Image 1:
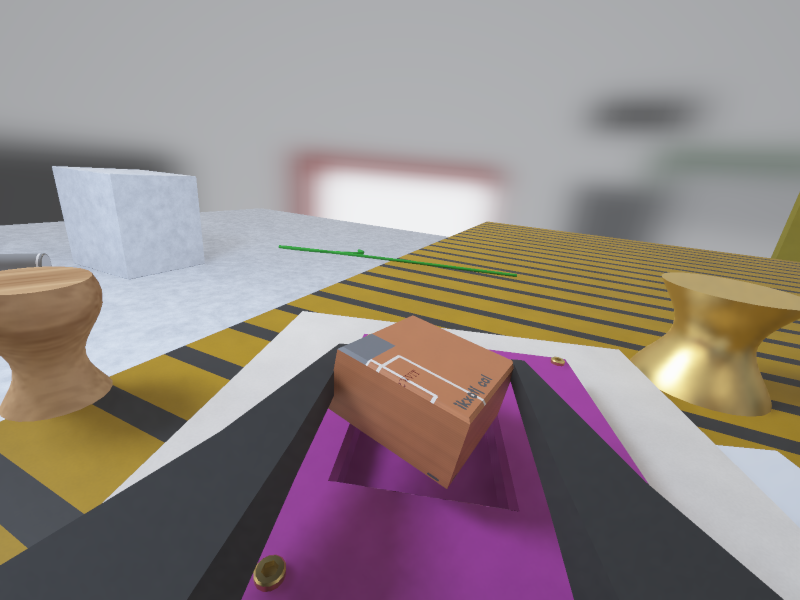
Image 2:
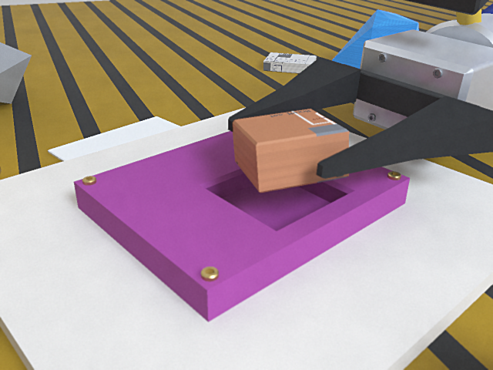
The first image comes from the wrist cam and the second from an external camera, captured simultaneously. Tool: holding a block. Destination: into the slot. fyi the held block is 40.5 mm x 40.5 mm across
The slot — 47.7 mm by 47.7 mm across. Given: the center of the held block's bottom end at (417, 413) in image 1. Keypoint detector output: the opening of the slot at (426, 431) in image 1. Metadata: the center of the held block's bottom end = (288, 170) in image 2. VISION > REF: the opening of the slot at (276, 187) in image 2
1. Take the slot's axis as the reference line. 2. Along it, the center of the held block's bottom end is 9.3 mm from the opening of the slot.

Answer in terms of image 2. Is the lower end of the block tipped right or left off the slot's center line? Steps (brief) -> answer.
Lower end at (288, 170)
20 mm back along its center line: (286, 128)
If it were straight, that would be at (291, 129)
The difference has a component of 4.3 px left
At about 2.27 px/mm, that's 4.3 / 2.27 = 1.9 mm
Its top leans asin(1.9 / 20) = 5° that way, so its lower end points right
Final answer: right

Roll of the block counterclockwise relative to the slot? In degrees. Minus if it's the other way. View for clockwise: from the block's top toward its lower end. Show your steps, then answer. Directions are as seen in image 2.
Across its lower end, its midline runs from (248, 177) to (327, 163)
Matched to the slot, that would run from (258, 183) to (316, 158)
So it's rolled about 26° clockwise
Final answer: -26

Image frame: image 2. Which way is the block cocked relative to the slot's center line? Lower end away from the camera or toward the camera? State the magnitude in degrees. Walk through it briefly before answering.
If it were straight, the block would be seen about 63° from end-on
It's seen about 69° from end-on
Its top leans 69 - 63 = 6° away from the camera, so its lower end points toward the camera
Final answer: 6° toward

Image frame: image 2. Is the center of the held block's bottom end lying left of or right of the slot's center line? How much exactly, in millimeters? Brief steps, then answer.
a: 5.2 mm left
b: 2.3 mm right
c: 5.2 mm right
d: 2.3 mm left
Lower end at (288, 170), slot at (276, 187)
Gap along the axis ≈ 9.3 mm
Pushed straight in, it lands at (287, 188)
Its miss has a component of 11.1 px right
Scale that way ≈ 2.14 px/mm
Offset = 11.1 / 2.14 = 5.2 mm
Final answer: c

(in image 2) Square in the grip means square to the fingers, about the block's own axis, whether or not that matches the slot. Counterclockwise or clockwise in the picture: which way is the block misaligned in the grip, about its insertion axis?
clockwise
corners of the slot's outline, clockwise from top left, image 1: (369, 383), (489, 399), (510, 503), (337, 476)
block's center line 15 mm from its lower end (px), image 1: (428, 374)
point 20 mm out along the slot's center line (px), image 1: (432, 380)
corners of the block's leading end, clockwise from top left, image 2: (237, 163), (311, 151), (345, 177), (260, 192)
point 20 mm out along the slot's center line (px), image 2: (278, 148)
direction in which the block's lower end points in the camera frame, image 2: [0.07, 0.92, 0.39]
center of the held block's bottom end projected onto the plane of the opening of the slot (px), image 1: (414, 437)

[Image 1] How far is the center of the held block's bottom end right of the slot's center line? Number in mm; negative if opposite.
-3.5

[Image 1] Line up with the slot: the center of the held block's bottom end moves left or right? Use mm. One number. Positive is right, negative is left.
3.5

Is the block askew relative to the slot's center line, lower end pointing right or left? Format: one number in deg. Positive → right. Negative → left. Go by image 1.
-8

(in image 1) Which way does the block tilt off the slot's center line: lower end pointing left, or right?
left
